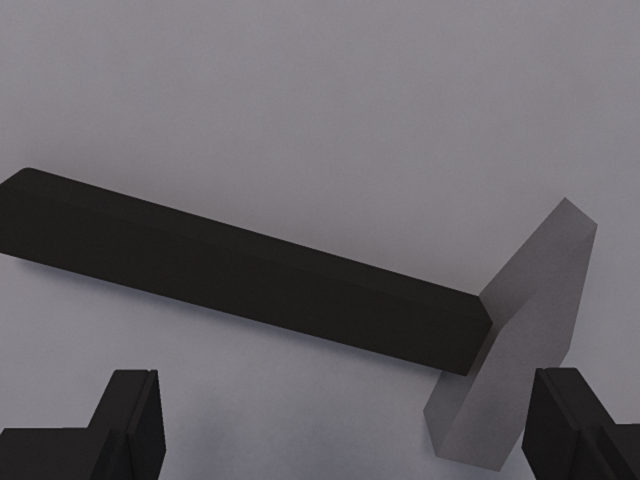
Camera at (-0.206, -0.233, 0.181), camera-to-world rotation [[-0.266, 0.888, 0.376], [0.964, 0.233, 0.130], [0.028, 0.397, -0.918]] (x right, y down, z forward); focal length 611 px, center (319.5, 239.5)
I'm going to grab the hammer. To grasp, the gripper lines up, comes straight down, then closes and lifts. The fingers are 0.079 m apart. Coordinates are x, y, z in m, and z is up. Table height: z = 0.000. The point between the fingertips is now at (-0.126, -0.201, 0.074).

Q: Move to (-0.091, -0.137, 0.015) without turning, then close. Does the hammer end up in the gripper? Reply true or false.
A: true

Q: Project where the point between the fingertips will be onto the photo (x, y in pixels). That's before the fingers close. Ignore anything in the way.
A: (487, 415)
